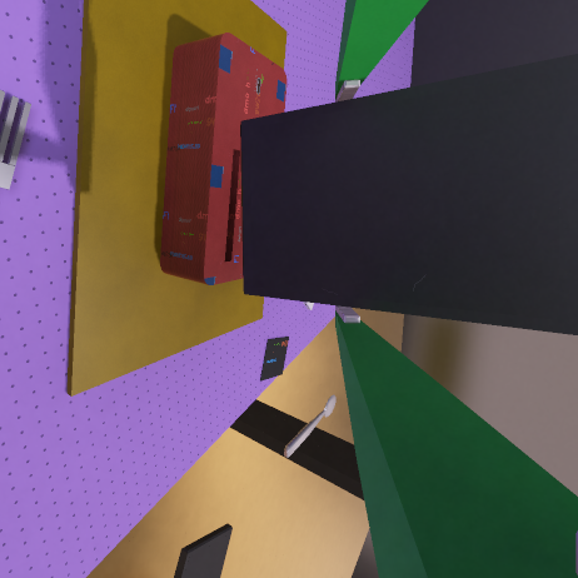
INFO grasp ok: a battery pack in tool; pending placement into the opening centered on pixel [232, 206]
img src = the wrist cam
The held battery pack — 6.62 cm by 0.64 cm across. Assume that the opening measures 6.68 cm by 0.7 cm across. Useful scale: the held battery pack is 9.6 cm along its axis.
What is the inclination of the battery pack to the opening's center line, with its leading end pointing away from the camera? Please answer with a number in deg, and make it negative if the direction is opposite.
-2
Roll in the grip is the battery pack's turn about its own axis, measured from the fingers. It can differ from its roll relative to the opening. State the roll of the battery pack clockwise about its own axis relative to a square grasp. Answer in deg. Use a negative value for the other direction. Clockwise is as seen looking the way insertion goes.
-2
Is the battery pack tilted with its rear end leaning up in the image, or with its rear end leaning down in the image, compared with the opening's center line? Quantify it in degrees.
up, 6 degrees
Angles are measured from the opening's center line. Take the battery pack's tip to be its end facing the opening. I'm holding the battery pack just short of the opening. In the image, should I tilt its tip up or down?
Up
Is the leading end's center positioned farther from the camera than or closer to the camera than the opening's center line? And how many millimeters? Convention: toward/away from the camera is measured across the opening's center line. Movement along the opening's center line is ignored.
closer, 59.1 mm
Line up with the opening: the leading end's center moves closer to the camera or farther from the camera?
farther
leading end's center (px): [244, 208]
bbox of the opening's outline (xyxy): [224, 148, 240, 261]
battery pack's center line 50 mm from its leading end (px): [381, 203]
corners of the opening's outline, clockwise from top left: [233, 148], [240, 150], [231, 260], [224, 261]
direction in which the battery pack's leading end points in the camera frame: [-0.81, 0.00, 0.58]
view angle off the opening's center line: 54 degrees
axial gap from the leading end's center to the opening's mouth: 48.4 mm
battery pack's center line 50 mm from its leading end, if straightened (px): [378, 220]
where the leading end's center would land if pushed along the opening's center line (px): [159, 200]
